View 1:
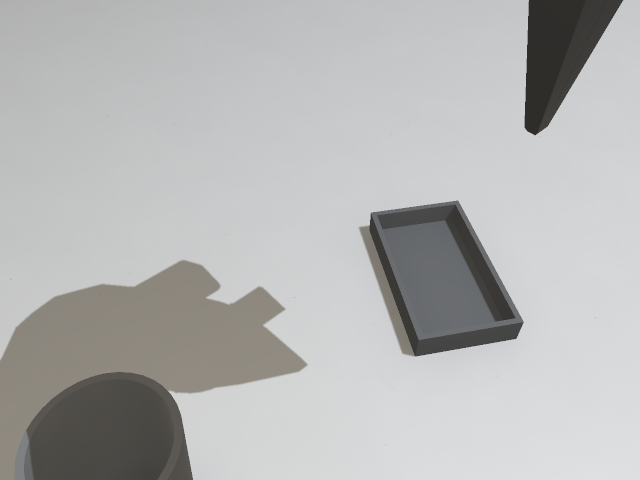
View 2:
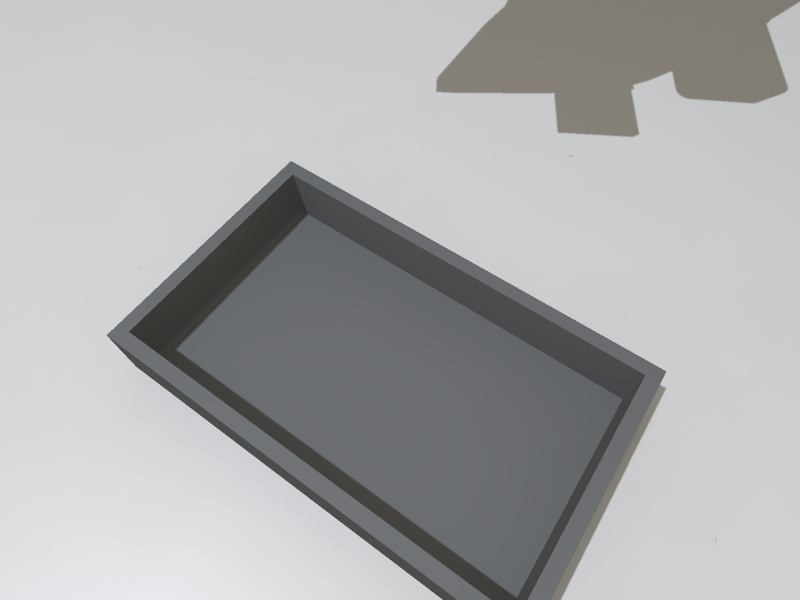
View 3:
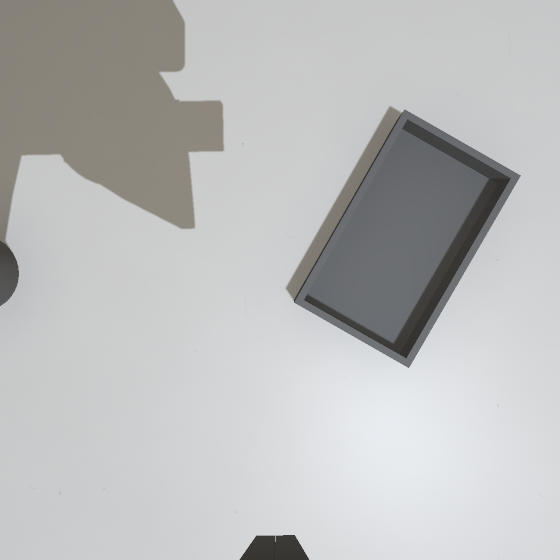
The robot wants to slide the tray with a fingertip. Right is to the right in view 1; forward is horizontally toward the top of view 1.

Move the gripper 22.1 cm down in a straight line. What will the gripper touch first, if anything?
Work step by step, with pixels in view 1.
Path of the gripper's tip: [534, 130] to [443, 406]
Height above the table: 20.7 cm to -1.4 cm
After 20.7 cm, a finger hits the table at [444, 394].
Answer: The table
